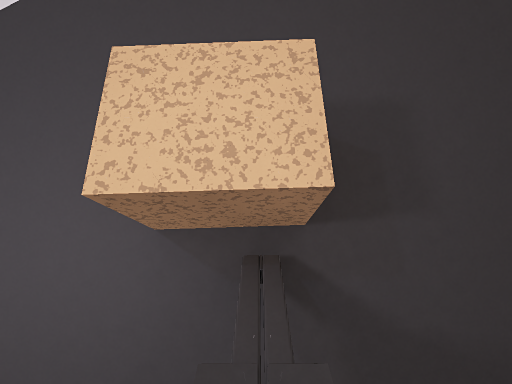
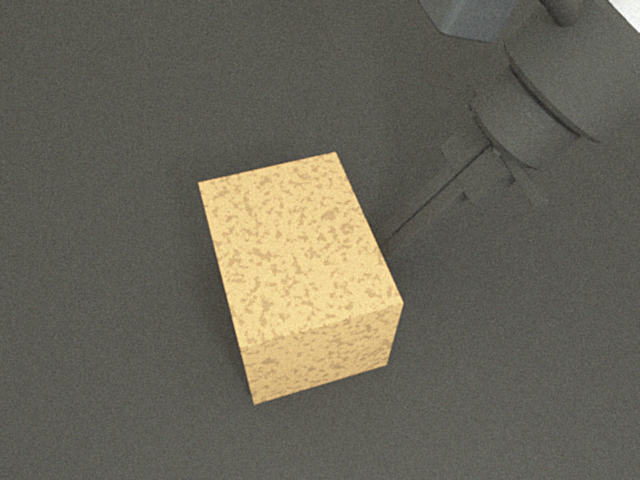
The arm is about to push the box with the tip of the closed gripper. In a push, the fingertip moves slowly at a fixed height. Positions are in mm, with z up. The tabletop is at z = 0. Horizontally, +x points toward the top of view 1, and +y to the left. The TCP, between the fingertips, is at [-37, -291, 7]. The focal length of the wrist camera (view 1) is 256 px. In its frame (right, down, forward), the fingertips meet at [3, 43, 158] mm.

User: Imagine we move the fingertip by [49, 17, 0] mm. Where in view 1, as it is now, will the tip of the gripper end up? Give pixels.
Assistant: [236, 186]

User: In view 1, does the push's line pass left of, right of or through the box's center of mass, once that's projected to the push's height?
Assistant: Through it

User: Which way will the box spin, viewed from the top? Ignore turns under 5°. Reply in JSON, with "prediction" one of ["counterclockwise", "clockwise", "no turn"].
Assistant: {"prediction": "no turn"}
